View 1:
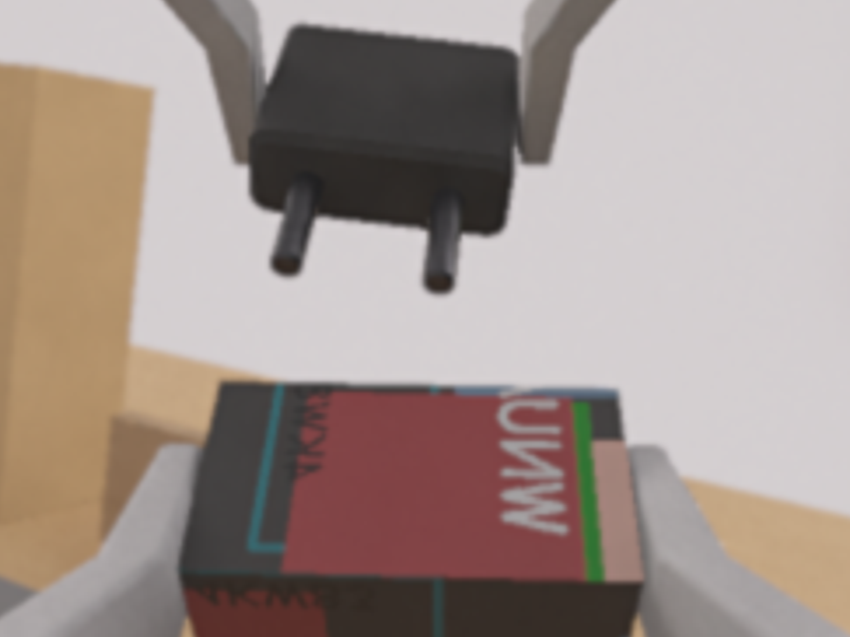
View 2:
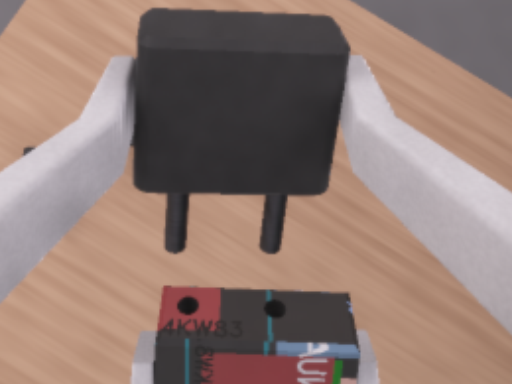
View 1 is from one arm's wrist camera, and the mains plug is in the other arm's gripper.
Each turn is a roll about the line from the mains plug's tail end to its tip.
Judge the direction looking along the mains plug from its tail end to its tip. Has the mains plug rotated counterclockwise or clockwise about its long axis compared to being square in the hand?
counterclockwise
